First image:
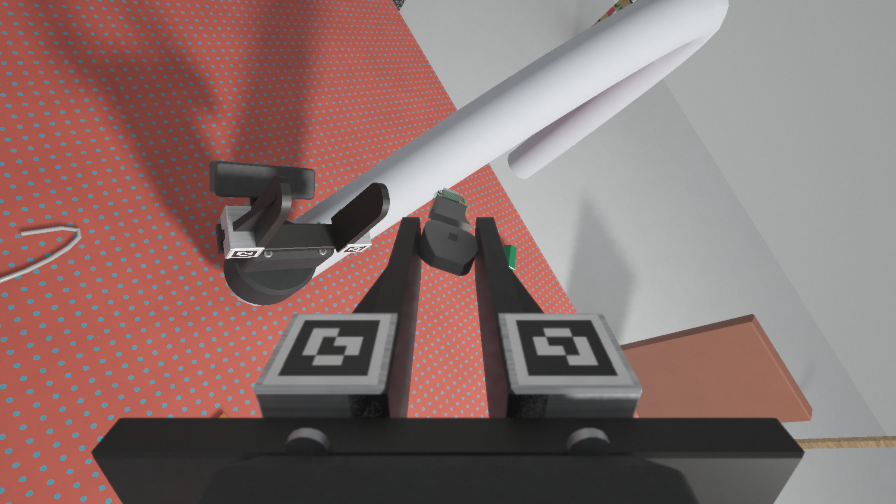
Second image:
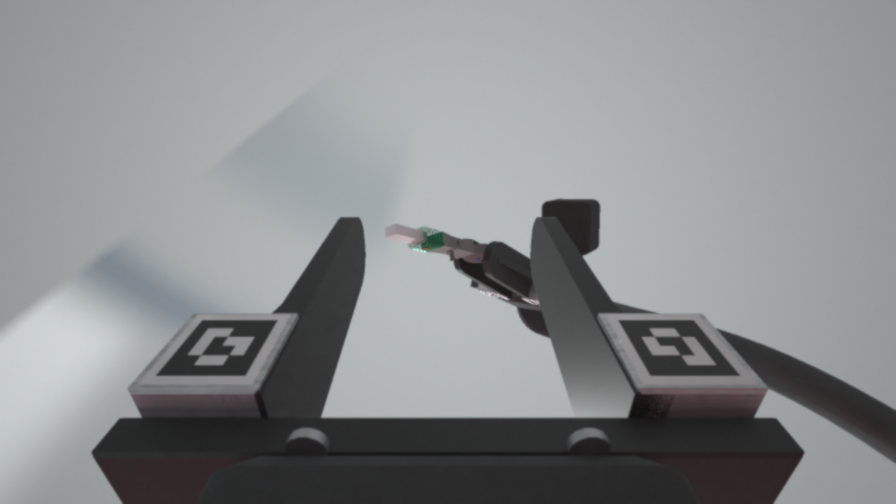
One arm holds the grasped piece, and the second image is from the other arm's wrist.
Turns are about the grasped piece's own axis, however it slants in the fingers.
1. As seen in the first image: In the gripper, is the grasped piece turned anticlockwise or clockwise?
clockwise

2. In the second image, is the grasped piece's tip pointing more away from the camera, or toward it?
toward

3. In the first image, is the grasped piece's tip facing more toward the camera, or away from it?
away
